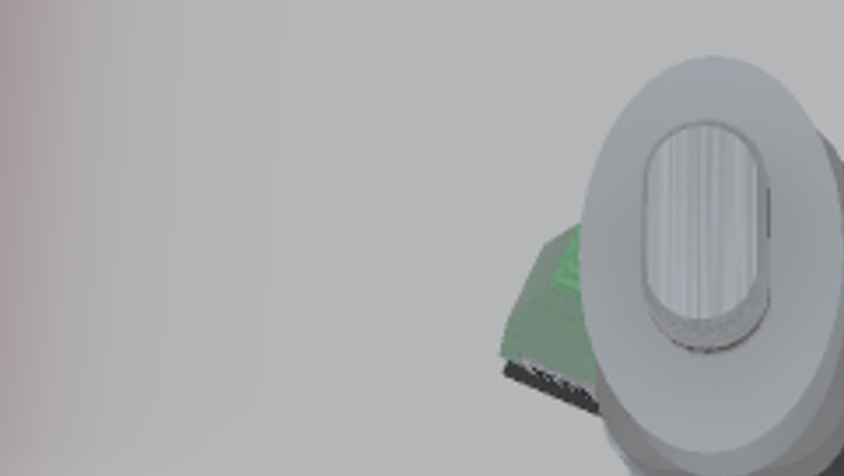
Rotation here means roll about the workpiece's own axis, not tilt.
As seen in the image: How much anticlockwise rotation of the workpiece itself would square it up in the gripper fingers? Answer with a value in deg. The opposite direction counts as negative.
-25
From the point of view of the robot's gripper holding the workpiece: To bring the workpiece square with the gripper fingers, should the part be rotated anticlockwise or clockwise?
Anticlockwise
